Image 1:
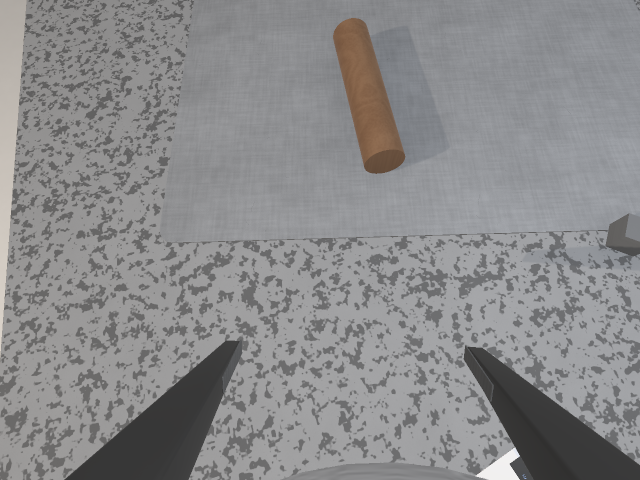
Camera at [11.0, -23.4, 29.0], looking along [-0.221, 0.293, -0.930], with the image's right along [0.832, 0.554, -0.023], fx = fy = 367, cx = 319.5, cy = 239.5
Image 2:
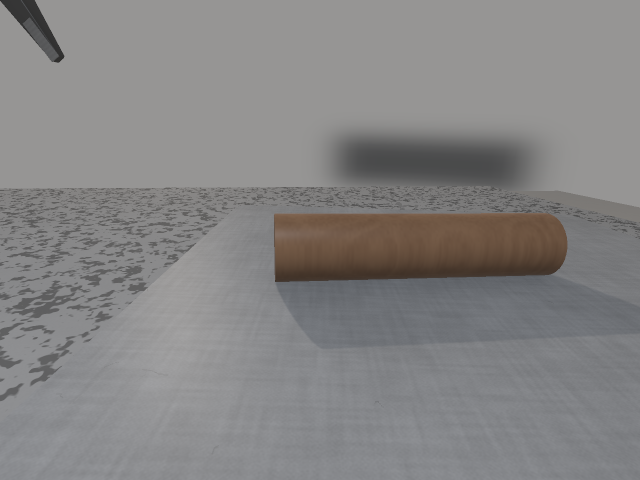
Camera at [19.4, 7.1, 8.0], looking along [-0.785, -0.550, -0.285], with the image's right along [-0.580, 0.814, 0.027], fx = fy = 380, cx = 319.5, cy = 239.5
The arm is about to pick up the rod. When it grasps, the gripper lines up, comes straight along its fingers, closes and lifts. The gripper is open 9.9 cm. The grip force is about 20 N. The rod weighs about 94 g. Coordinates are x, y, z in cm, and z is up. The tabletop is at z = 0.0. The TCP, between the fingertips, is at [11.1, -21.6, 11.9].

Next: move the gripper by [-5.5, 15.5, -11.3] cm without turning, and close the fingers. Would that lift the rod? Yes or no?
No

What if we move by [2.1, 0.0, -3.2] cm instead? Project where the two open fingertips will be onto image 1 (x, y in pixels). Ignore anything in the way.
[287, 375] and [481, 381]

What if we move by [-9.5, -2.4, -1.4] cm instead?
[77, 284] and [265, 288]

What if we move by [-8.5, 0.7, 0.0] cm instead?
[118, 238] and [313, 242]

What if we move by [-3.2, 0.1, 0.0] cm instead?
[190, 306] and [401, 311]

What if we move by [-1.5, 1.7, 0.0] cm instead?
[239, 296] and [451, 301]

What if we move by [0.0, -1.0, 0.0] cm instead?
[228, 365] and [454, 372]

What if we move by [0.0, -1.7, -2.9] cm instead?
[234, 379] and [429, 385]

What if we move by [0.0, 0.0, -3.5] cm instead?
[256, 352] and [441, 357]
